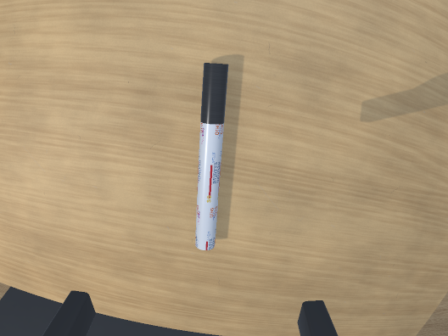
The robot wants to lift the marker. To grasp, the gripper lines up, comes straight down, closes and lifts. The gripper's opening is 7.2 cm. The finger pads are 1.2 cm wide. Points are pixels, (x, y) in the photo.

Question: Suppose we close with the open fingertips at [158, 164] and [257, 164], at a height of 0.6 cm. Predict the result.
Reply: It's held firmly, and lifts cleanly.
